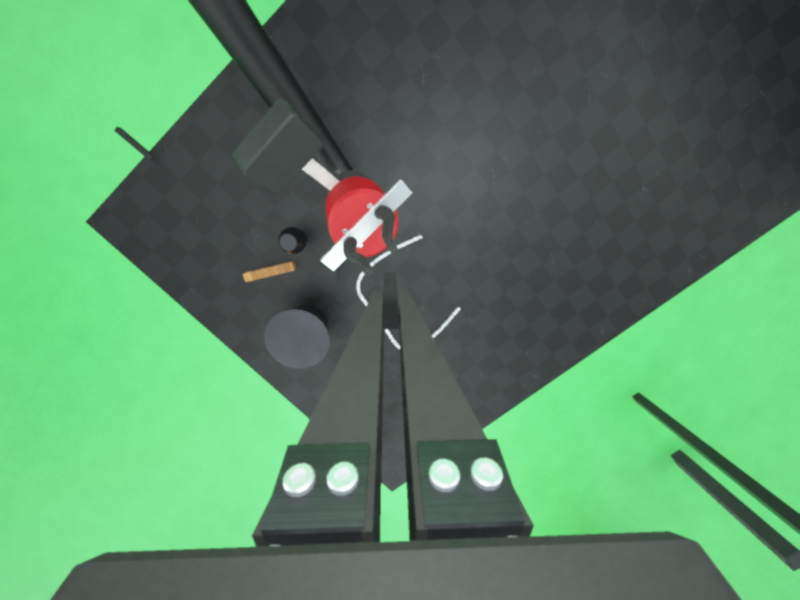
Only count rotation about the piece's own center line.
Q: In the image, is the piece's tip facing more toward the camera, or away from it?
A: Away
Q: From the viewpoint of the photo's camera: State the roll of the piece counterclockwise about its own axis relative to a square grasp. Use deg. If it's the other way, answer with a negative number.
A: 3
